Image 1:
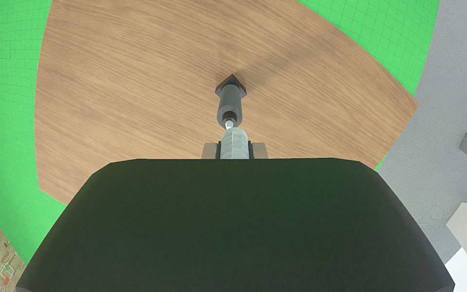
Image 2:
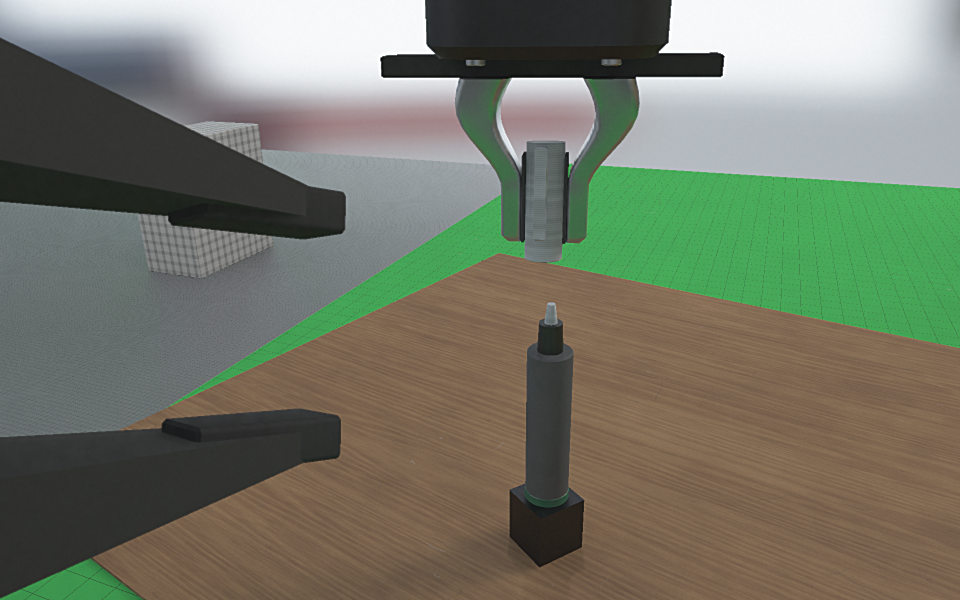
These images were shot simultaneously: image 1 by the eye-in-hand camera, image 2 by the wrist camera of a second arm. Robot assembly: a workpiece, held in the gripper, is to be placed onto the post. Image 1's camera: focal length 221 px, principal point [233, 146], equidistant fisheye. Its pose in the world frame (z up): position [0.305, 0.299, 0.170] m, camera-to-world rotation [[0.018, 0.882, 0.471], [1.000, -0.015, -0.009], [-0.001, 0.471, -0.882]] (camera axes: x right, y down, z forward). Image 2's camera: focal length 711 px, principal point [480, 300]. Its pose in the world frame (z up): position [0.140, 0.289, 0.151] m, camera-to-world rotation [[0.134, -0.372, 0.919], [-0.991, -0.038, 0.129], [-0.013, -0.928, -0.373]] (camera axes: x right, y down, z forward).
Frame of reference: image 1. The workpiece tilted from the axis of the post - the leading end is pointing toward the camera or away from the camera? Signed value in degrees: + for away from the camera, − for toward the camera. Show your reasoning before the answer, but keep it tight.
If it were straight, the workpiece would be seen about 26° from end-on
It's seen about 31° from end-on
Its back end leans 31 - 26 = 5° away from the camera, so its leading end points toward the camera
Answer: -5

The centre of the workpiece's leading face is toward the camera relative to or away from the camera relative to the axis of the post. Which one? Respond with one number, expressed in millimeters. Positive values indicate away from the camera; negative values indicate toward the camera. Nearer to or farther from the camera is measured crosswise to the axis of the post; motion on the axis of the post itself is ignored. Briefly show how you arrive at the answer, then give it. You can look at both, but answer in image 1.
Image 1: leading end at [234, 138], post at [229, 128]
Image 2: leading end at [543, 258], post at [551, 303]
Let g be the gap along the axis, d the offset away from image 1's camera, and s the offset to the right in image 1
s ≈ 2.7 mm
In image 1 it looks 4.0 mm out along the axis: 0.4 g + 0.92 d - 0.03 s = 4.0
In image 2 it looks 13.8 mm out along the axis: 0.93 g + 0.38 d + 0.03 s = 13.8
Solving: g = 15.7 mm, d = -2.4 mm
Answer: -2.4
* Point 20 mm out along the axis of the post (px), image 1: [228, 147]
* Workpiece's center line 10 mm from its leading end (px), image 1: [234, 150]
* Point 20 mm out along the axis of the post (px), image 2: [553, 243]
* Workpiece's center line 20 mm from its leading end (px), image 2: [544, 193]
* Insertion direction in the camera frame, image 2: [0.01, 0.93, 0.37]
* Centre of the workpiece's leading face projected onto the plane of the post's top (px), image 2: [542, 306]
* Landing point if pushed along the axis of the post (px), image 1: [234, 124]
